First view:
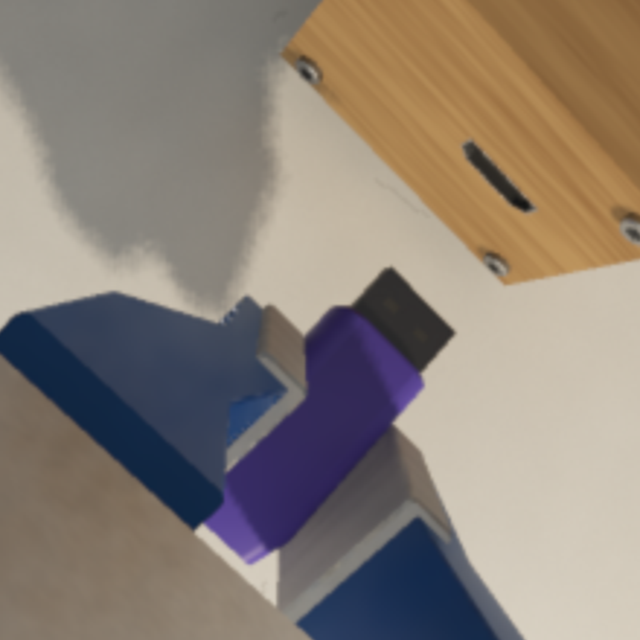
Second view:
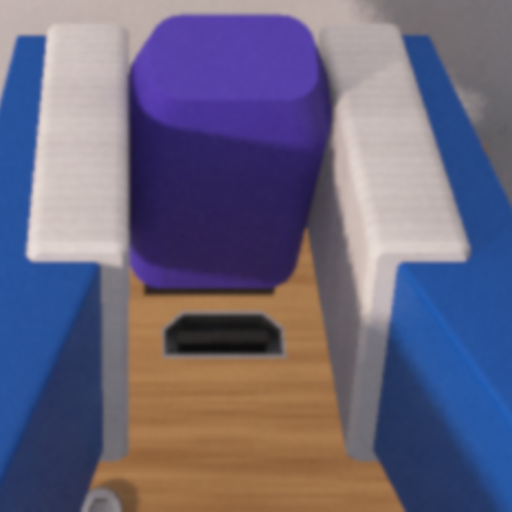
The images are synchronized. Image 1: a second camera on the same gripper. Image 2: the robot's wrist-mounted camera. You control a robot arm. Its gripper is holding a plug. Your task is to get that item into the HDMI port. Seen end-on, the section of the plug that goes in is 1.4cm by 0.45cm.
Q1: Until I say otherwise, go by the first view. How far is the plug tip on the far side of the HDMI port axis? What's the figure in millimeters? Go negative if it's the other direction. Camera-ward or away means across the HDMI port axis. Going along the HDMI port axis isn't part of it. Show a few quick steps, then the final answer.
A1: The first view: tip at (418, 300), HDMI port at (496, 178)
The second view: tip at (207, 276), HDMI port at (223, 334)
Let g be the gap along the axis, d the offset away from the first view's camera, and s the offset to the right in the first view
s ≈ 3.2 mm
In the first view it looks 20.4 mm out along the axis: 0.89 g + 0.46 d - 0.01 s = 20.4
In the second view it looks 5.6 mm out along the axis: 0.33 g + 0.86 d - 0.38 s = 5.6
Solving: g = 23.5 mm, d = -1.1 mm
Final answer: -1.1
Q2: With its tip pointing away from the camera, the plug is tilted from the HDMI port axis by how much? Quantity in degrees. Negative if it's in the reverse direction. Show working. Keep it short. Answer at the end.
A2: If it were straight, the plug would be seen about 71° from end-on
It's seen about 72° from end-on
Its back end leans 72 - 71 = 1° away from the camera, so its tip points towards the camera
Final answer: -1
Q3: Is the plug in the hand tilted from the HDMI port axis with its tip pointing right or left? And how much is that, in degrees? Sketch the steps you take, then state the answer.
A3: Tip at (418, 300)
30 mm back along its center line: (283, 451)
If it were straight, that would be at (286, 454)
The difference has a component of 4.1 px left
At about 7.1 px/mm, that's 4.1 / 7.1 = 0.6 mm
Its back end leans asin(0.6 / 30) = 1° that way, so its tip points right
Final answer: 1° right
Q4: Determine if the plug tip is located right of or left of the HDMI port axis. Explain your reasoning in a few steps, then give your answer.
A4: Tip at (418, 300), HDMI port at (496, 178)
Gap along the axis ≈ 23.6 mm
Pushed straight in, it lands at (514, 188)
Its miss has a component of 20.6 px right
Scale that way ≈ 6.54 px/mm
Offset = 20.6 / 6.54 = 3.1 mm
Final answer: Right
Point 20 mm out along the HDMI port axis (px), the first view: (415, 271)
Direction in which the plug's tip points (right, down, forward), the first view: [0.66, -0.72, 0.19]
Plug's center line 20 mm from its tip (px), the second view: (217, 193)
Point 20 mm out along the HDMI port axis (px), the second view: (230, 271)
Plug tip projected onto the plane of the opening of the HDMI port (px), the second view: (201, 350)
